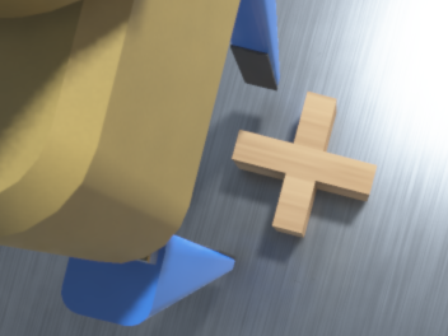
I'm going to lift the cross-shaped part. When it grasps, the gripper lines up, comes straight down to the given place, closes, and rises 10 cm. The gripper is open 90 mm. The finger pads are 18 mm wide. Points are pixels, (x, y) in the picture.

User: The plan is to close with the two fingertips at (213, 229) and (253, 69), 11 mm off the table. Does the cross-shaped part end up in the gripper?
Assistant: Yes.
